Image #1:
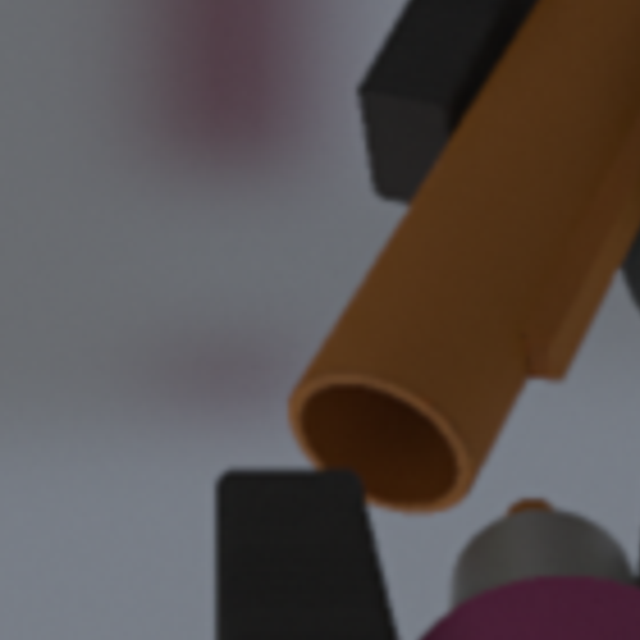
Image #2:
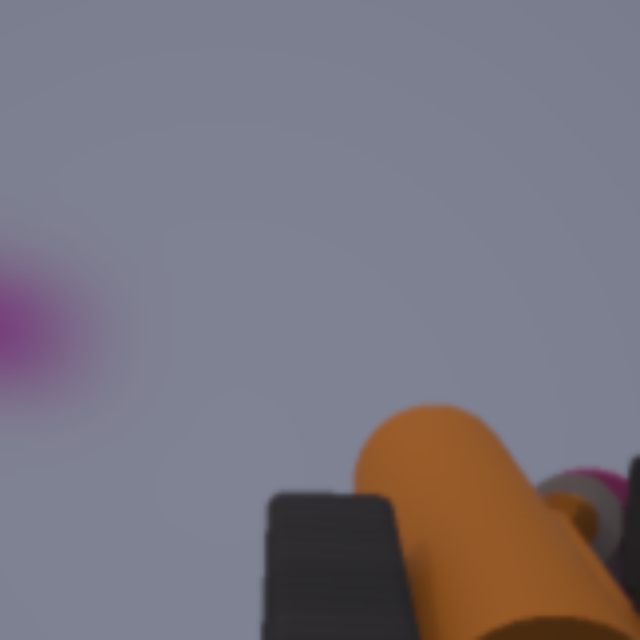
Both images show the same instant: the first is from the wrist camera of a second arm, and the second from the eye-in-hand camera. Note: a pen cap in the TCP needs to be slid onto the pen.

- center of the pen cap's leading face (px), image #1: (377, 446)
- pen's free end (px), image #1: (531, 522)
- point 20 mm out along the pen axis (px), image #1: (515, 403)
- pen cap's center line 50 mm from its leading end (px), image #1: (604, 50)
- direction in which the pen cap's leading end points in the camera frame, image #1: [-0.47, 0.71, -0.53]
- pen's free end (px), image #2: (558, 508)
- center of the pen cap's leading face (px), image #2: (431, 479)
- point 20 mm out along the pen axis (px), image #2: (525, 469)
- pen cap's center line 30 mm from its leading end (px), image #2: (483, 593)
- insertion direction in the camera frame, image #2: [0.36, 0.20, 0.91]
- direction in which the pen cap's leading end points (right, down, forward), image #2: [0.02, -0.26, 0.96]
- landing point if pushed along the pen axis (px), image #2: (456, 500)
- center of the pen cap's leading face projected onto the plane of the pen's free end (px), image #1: (373, 515)
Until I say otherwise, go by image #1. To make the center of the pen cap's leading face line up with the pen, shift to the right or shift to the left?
right
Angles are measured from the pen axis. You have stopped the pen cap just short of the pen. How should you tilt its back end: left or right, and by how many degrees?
Left, 23°
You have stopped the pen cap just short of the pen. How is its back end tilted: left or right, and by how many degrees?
Right, 23°
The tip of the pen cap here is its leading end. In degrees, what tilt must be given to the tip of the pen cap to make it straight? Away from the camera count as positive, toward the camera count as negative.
-24°
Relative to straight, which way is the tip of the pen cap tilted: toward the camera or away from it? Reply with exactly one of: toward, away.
away
